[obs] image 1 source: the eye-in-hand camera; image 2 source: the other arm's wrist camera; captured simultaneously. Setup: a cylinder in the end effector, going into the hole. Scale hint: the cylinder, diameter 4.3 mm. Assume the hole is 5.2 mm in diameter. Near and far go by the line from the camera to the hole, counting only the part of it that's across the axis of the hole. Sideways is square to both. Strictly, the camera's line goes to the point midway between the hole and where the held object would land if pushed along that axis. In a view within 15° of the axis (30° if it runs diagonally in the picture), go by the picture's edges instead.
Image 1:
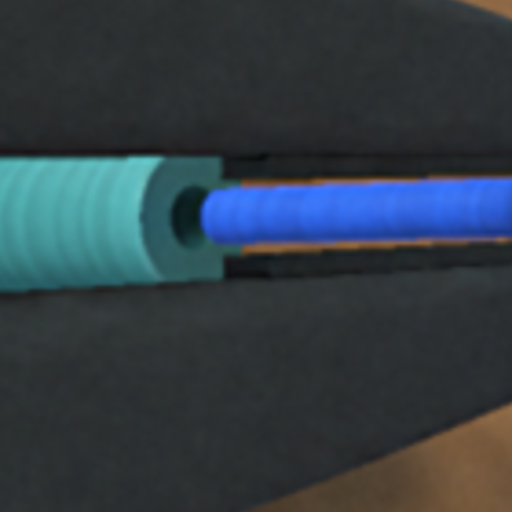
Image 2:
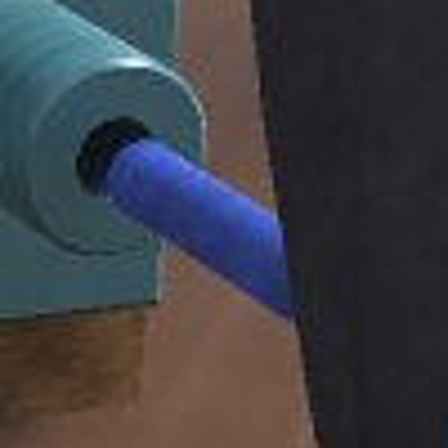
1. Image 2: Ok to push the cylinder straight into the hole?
Yes. It's lined up and straight, so guide it straight in.
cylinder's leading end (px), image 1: (222,217)
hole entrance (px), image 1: (194,217)
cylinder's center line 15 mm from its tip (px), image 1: (366,212)
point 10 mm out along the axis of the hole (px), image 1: (287,214)
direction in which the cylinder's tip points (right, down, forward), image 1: [-0.86, 0.05, 0.52]
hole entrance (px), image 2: (116,159)
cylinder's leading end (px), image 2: (140,177)
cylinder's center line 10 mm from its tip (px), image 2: (226,232)
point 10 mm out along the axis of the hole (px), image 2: (200,213)
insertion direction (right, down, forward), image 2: [-0.29, -0.31, 0.91]
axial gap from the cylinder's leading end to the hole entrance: 0.29 cm
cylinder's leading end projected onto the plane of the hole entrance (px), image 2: (116,161)
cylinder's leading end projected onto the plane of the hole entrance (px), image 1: (196,218)
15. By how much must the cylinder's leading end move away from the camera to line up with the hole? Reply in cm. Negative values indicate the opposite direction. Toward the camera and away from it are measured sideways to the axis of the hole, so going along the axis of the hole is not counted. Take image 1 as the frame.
-0.01
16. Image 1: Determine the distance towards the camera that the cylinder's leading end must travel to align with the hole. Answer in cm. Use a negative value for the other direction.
0.01
